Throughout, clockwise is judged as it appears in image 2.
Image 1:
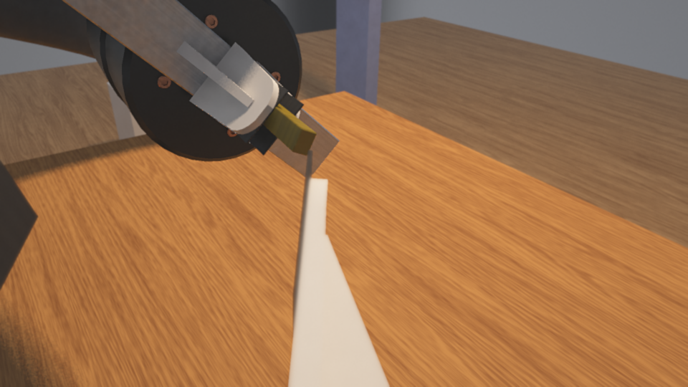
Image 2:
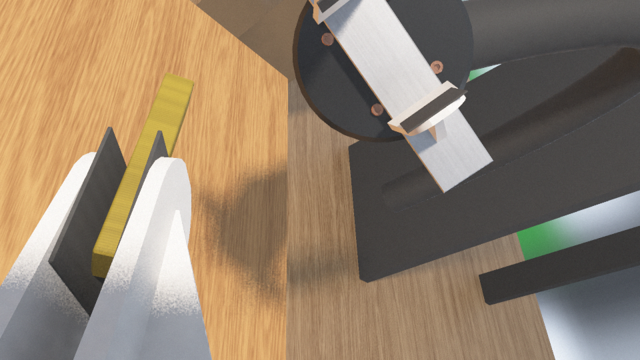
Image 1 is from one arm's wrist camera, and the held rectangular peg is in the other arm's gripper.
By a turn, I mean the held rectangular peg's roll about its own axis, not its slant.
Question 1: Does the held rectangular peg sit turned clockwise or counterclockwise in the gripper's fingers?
clockwise
